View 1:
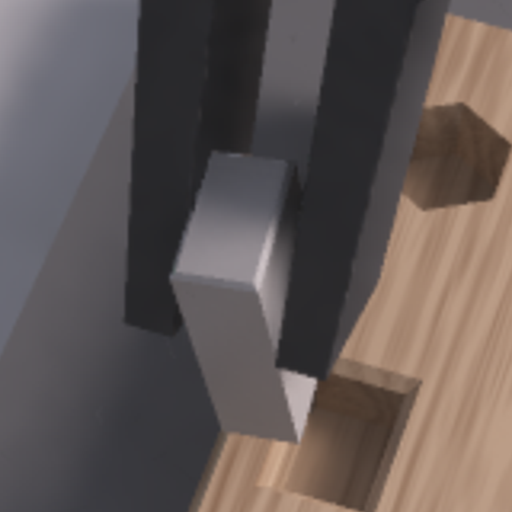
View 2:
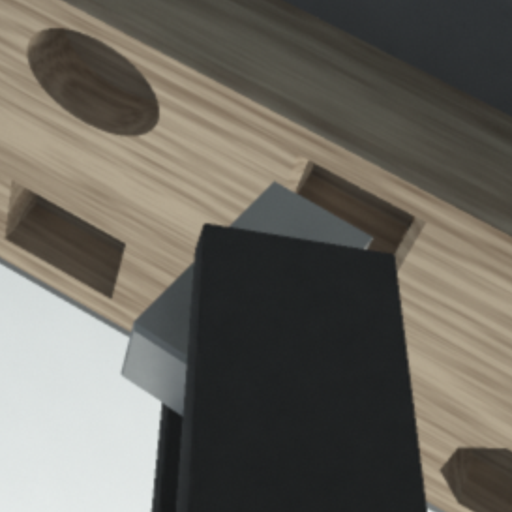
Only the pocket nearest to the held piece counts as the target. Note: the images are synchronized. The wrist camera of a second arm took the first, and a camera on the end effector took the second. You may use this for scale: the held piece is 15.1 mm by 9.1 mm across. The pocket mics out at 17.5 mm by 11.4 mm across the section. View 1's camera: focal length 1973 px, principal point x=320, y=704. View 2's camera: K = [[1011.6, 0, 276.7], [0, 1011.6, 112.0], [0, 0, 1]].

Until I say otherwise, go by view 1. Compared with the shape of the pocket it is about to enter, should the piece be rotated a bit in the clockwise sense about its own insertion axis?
Yes

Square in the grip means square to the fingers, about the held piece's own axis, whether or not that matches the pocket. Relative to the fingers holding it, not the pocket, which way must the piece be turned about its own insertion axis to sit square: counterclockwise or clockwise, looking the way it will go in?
Clockwise

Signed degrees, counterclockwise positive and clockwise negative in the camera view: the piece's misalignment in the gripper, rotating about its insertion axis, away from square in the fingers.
4°

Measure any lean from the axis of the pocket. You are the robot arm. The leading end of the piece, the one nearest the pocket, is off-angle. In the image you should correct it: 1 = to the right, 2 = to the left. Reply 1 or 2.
2

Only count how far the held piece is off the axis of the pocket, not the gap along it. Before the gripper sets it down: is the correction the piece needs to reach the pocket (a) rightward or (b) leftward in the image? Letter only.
a

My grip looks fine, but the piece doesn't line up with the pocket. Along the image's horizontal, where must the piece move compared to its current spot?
To the right of it.

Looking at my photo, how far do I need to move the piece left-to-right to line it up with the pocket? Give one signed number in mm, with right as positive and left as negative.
+7.5 mm

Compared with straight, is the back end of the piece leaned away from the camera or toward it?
Toward the camera

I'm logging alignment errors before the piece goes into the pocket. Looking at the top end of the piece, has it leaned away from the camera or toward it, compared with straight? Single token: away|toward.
toward
